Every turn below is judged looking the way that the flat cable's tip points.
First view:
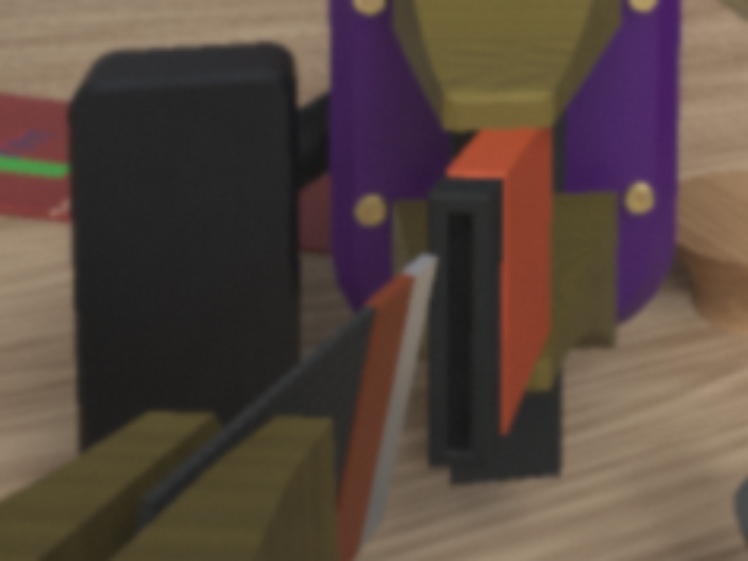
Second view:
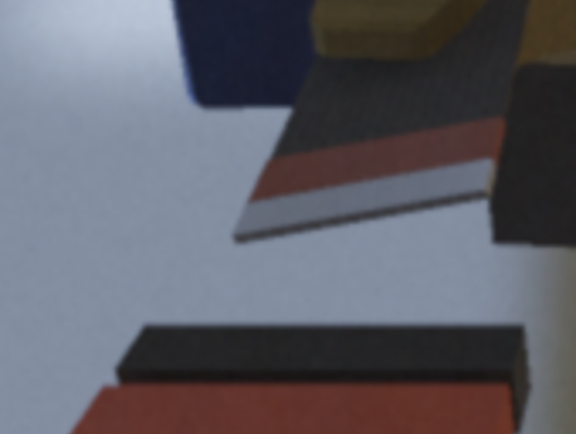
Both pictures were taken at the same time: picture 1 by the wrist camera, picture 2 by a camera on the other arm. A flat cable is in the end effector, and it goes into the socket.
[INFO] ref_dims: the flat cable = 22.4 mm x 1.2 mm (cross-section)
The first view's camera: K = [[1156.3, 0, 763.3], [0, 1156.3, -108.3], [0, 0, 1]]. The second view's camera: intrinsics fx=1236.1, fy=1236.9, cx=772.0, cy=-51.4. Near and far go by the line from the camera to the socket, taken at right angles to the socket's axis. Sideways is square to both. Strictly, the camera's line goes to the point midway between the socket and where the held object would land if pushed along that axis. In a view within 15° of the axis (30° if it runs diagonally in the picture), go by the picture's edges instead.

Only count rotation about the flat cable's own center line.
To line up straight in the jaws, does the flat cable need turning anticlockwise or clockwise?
Anticlockwise

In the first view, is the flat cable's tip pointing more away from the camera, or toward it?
Away

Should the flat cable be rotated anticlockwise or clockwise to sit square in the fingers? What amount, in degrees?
Anticlockwise, 11 degrees
